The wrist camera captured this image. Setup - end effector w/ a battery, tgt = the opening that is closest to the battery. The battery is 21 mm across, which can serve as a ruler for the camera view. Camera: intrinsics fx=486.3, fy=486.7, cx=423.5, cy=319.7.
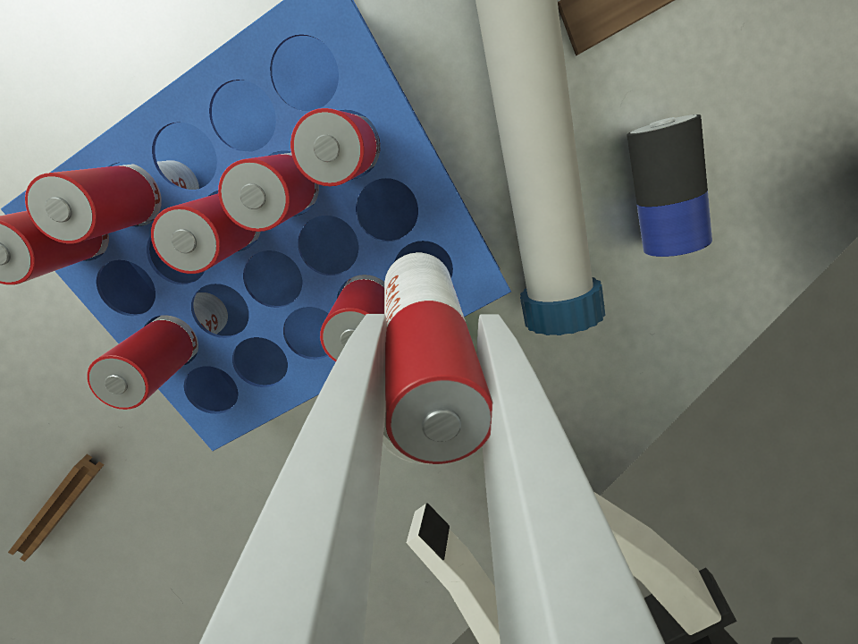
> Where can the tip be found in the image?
(417, 284)
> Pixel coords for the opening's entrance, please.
(423, 270)
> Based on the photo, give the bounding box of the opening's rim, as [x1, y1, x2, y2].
[393, 241, 452, 298]
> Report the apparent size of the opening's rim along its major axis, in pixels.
60
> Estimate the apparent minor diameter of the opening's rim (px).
58
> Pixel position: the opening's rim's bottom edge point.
(423, 298)
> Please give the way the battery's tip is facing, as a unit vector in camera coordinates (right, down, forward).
[-0.07, -0.44, 0.89]
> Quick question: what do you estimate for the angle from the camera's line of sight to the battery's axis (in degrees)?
22
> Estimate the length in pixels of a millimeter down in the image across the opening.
2.5
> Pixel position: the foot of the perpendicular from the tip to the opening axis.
(421, 298)
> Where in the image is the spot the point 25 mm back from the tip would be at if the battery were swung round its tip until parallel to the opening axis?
(415, 310)
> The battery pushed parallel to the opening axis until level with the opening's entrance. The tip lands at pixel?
(420, 258)
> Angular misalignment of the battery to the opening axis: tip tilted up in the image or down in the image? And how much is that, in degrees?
5 degrees up
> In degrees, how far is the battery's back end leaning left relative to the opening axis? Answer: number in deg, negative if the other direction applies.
-5
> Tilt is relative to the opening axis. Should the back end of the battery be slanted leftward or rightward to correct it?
It should be slanted leftward.
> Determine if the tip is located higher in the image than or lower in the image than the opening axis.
Higher
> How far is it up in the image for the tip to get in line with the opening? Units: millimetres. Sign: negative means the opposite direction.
-5
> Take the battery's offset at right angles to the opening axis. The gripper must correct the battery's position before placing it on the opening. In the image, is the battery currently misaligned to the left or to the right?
To the left
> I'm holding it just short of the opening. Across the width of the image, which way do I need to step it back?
To the right.
